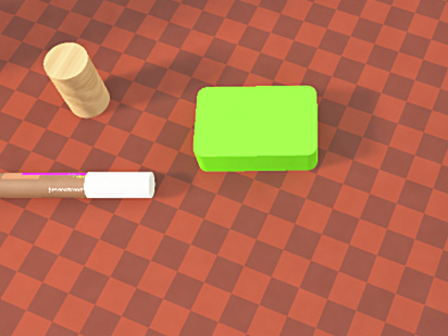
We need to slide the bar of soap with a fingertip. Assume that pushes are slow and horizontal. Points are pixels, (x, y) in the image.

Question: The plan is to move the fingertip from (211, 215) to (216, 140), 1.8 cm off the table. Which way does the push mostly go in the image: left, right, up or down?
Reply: up

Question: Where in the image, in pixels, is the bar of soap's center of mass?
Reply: (257, 128)

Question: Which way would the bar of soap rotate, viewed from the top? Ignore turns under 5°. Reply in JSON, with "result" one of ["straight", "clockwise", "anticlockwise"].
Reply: {"result": "clockwise"}
